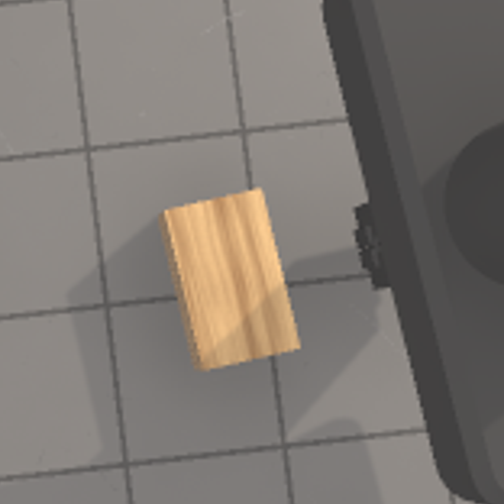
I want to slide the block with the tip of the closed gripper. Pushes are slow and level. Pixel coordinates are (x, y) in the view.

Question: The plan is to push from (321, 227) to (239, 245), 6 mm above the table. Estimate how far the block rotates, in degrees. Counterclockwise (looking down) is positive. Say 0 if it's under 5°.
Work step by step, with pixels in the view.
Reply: In the view, it goes mostly left.
The center of mass is at (227, 280).
The push's line passes above the center of mass.
Pushing left, above the center of mass, turns it counterclockwise.
Answer: 11
